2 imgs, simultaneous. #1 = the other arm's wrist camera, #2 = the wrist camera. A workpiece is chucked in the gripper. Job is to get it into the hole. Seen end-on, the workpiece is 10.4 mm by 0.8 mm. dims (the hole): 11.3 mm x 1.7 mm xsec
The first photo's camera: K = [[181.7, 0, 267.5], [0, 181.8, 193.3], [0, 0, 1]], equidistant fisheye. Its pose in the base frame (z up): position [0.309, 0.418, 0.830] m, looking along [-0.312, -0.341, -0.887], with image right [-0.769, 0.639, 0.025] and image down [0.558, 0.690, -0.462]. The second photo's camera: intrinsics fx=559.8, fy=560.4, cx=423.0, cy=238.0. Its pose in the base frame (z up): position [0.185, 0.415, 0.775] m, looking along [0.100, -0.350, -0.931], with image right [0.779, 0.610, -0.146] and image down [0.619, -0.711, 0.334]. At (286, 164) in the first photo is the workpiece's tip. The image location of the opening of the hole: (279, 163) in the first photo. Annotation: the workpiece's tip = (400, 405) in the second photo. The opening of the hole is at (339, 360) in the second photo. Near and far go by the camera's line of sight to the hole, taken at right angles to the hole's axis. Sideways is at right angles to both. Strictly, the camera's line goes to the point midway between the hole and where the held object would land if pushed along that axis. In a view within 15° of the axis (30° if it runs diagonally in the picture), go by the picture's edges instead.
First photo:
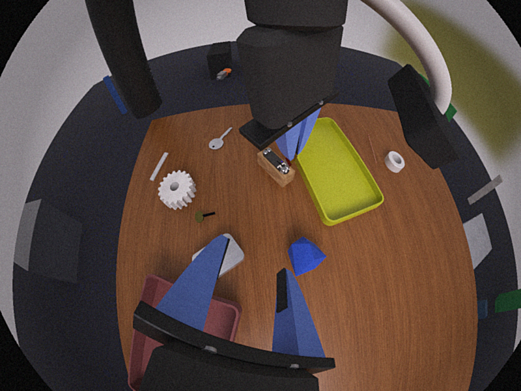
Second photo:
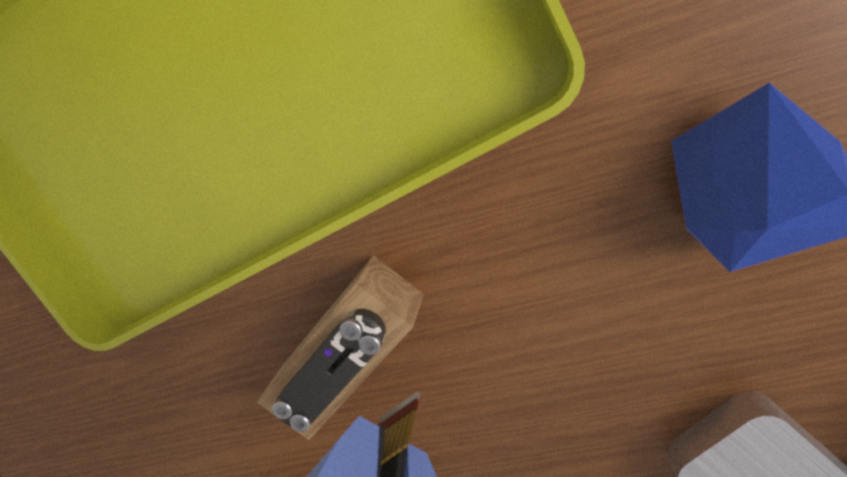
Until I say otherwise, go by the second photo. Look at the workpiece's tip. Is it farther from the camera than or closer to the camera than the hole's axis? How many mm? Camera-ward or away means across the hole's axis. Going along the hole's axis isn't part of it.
closer, 16.9 mm
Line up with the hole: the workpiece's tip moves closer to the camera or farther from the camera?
farther
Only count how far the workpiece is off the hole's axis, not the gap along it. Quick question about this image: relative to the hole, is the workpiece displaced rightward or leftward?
It's displaced rightward.
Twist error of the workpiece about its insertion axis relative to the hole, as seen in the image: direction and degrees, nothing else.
clockwise 13.7°
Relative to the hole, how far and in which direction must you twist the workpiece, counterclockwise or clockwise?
Twist it 13.7° counterclockwise.
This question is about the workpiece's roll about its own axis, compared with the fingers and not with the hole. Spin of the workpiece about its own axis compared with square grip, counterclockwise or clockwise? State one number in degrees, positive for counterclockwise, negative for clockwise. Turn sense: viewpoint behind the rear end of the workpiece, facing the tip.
-18.8
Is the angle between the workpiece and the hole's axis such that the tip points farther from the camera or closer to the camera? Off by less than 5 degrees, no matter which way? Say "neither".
farther
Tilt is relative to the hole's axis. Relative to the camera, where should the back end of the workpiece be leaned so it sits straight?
Away from the camera
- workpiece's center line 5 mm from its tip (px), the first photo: (287, 162)
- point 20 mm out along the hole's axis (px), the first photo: (280, 153)
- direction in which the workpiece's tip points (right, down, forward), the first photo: [-0.25, 0.34, 0.91]
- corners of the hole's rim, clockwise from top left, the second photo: (348, 345), (353, 349), (331, 374), (326, 371)
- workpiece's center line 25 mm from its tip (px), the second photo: (384, 460)
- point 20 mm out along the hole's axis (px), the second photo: (316, 404)
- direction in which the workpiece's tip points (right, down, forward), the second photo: [0.07, -0.09, 0.99]
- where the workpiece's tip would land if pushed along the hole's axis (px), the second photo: (420, 338)
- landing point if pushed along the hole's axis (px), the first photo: (283, 179)
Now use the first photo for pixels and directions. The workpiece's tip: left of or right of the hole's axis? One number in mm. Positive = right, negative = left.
8.0
